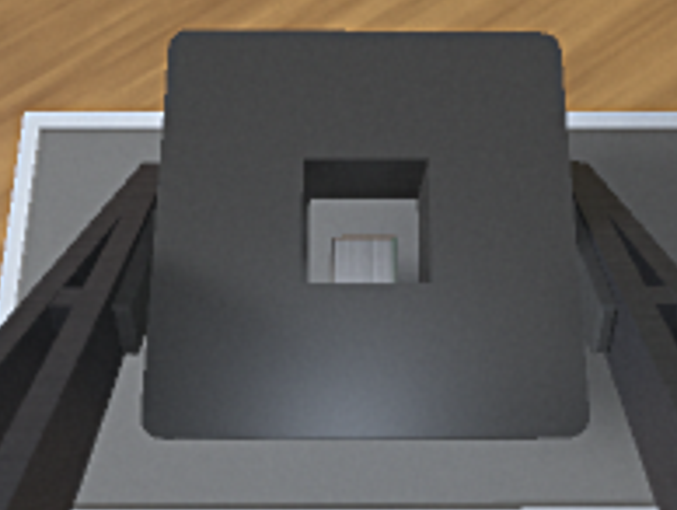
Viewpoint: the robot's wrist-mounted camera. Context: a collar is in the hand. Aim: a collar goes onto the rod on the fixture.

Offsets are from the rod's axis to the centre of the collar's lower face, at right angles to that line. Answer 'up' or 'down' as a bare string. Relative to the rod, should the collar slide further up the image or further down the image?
down
